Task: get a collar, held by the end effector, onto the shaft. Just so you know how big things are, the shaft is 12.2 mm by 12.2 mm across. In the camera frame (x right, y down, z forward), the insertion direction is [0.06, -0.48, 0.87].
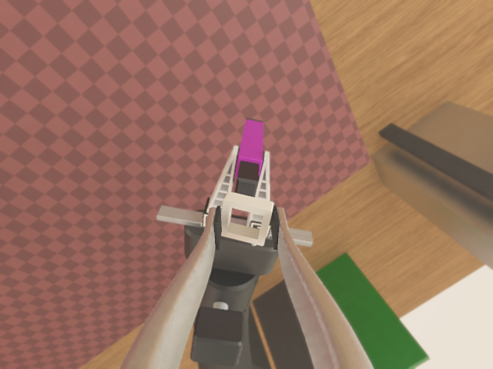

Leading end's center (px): [247, 214]
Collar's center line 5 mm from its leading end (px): [245, 221]
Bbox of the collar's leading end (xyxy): [222, 190, 274, 236]
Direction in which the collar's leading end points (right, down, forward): [0.20, -0.54, 0.82]
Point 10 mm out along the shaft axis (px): [244, 199]
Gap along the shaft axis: 24.7 mm
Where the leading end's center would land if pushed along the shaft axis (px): [249, 188]
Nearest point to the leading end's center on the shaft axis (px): [242, 215]
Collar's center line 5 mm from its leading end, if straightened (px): [246, 220]
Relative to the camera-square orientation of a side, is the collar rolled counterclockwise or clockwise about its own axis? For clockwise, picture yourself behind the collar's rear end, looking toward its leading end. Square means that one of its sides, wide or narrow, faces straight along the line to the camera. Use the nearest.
Counterclockwise
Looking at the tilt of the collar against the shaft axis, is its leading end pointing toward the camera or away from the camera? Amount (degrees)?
5° toward
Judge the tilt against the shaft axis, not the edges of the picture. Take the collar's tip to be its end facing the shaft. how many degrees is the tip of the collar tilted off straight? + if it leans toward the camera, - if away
+5°
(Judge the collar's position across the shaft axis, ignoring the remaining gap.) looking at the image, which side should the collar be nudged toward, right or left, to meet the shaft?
left
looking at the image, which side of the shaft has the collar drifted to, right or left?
right
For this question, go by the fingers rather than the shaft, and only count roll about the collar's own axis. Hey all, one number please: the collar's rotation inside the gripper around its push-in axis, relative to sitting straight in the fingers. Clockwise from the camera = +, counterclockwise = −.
8°
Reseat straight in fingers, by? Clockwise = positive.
-8°
